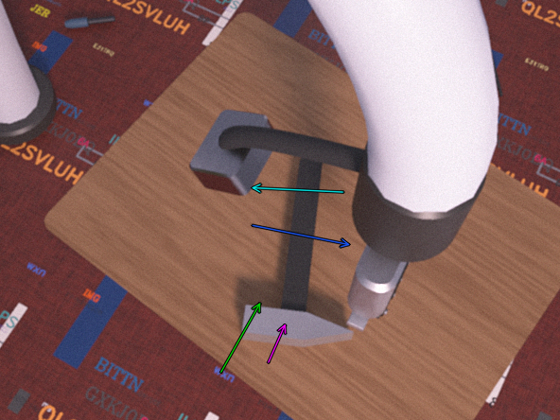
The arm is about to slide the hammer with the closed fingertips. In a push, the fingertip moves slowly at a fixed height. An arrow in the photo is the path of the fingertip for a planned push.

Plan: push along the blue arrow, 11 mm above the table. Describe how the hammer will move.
It slides, and turns clockwise by about 40° (seen from above).
